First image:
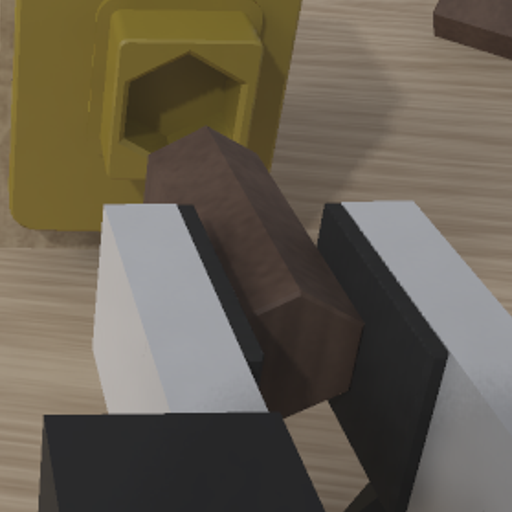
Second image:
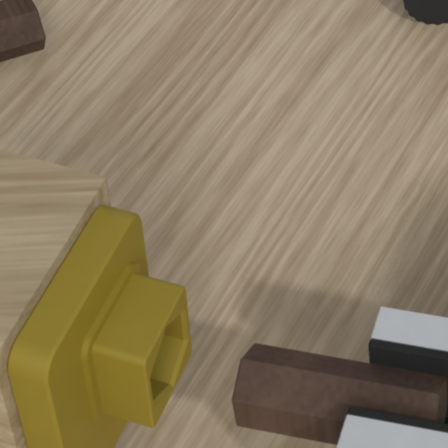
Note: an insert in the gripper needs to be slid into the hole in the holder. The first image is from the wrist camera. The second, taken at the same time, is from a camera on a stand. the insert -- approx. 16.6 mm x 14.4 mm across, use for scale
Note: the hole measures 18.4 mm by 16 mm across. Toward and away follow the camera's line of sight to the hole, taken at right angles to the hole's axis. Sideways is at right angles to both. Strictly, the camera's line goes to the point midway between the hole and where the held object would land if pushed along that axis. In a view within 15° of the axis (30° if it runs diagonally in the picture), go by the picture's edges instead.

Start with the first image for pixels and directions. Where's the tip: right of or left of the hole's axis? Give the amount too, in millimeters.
0.6 mm left
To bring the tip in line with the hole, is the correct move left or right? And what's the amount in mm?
0.6 mm right
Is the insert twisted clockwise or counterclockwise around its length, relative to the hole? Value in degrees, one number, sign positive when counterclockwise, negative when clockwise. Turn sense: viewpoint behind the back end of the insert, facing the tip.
0
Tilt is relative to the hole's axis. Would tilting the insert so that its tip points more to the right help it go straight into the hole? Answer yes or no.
yes
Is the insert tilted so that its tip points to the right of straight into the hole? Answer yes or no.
no
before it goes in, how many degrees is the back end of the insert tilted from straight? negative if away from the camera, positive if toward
+3°
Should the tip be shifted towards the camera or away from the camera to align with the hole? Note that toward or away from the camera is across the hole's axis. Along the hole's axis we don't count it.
towards
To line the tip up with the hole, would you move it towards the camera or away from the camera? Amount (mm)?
1.5 mm towards
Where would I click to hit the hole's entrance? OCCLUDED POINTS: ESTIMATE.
x=182, y=114
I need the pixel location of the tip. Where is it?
x=198, y=180
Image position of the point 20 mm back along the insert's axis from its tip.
x=237, y=259
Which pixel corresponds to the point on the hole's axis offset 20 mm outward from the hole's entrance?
x=205, y=187
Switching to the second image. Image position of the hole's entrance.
x=169, y=357
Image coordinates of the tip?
x=244, y=383
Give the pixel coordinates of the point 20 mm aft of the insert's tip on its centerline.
x=342, y=401
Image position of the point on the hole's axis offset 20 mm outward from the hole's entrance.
x=264, y=384
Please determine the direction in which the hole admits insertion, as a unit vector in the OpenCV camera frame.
[-0.95, -0.24, 0.19]
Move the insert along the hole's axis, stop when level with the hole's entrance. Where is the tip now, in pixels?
x=170, y=362
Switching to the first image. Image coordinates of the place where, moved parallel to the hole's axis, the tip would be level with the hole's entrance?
x=181, y=124
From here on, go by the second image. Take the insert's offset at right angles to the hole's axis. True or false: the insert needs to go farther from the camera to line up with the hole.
False
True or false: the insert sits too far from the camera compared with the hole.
True
